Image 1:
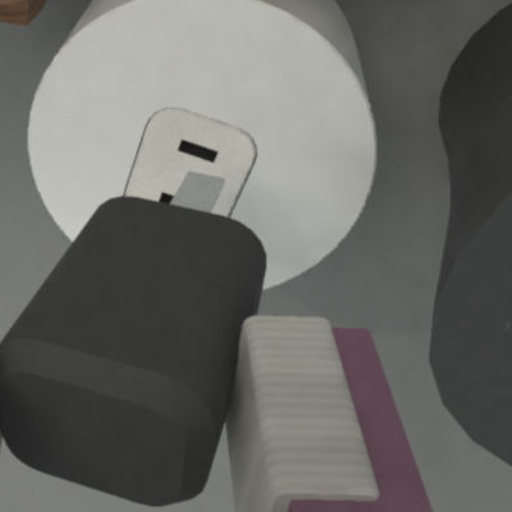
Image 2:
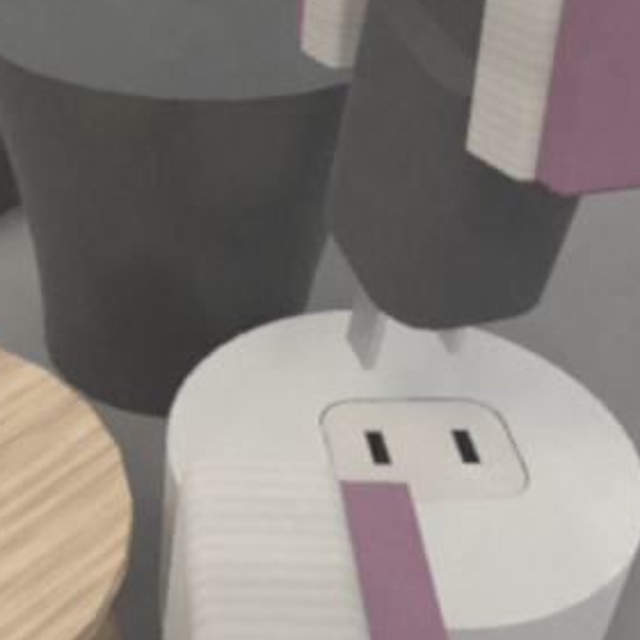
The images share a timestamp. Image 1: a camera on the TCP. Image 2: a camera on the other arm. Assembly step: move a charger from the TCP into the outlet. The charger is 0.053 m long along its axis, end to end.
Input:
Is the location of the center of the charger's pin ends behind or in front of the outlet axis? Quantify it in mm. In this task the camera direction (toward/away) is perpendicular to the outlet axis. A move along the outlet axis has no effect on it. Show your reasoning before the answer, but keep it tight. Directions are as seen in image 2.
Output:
Image 2: tip at (401,346), outlet at (421,447)
Image 1: tip at (202,208), outlet at (187,177)
Let g be the gap along the axis, d the offset away from image 2's camera, and s the offset to the right in image 2
s ≈ -5.4 mm
In image 2 it looks 12.8 mm out along the axis: 0.77 g + 0.64 d + 0.01 s = 12.8
In image 1 it looks 3.7 mm across the axis (right is positive): 0.87 d - 0.49 s = 3.7
Solving: g = 15.7 mm, d = 1.2 mm
Final answer: 1.2 mm behind

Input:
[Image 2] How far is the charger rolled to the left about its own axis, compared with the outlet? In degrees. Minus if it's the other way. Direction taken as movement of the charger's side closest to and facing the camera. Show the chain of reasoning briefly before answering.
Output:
Across its tip, its midline runs from (354,356) to (448,337)
Matched to the outlet, that would run from (350,347) to (452,346)
So it's rolled about 14° to the right
Final answer: -14

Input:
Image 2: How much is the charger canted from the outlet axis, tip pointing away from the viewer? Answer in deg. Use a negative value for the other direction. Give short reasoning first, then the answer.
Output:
If it were straight, the charger would be seen about 54° from end-on
It's seen about 46° from end-on
Its back end leans 54 - 46 = 8° toward the viewer, so its tip points away from the viewer
Final answer: 8

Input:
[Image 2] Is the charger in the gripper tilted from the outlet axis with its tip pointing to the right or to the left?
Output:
left

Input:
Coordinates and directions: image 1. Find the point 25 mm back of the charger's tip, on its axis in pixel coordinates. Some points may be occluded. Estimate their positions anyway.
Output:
(160,294)

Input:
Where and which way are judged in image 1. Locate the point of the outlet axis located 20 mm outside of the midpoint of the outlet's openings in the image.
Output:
(175,237)

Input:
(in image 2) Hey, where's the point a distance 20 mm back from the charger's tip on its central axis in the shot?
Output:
(433,237)

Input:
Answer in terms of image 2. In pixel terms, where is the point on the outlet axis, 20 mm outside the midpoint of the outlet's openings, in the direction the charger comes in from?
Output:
(446,334)

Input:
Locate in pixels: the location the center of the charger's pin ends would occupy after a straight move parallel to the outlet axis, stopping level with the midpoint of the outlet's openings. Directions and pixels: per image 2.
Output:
(384,433)

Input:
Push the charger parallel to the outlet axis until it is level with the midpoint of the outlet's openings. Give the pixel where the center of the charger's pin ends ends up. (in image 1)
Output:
(209,163)

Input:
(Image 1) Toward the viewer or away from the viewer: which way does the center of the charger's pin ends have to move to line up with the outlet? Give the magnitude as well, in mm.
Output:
4.1 mm away

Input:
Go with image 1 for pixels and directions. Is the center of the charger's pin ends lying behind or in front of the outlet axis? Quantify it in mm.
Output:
4.1 mm in front
